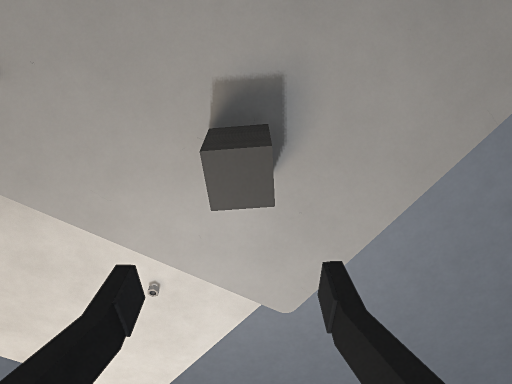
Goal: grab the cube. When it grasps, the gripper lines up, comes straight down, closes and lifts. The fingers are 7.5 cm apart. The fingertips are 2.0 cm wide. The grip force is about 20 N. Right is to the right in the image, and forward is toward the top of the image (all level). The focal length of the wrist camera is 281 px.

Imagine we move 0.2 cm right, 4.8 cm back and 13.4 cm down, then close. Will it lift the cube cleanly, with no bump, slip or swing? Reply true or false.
false

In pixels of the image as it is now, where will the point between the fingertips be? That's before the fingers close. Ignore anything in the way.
(244, 202)

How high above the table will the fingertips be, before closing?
2.8 cm
